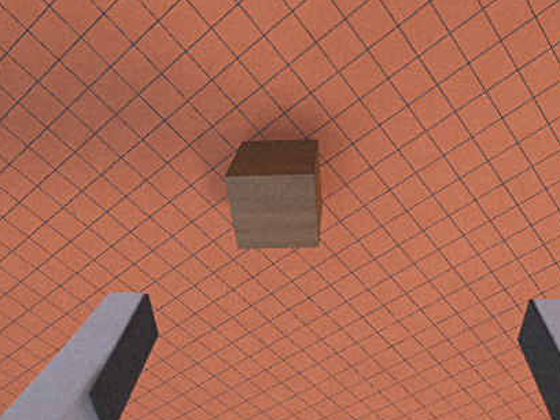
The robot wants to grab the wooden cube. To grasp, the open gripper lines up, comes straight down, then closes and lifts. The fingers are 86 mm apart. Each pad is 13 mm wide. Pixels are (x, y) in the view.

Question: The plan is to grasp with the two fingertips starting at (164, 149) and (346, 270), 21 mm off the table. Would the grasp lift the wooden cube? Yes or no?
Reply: No
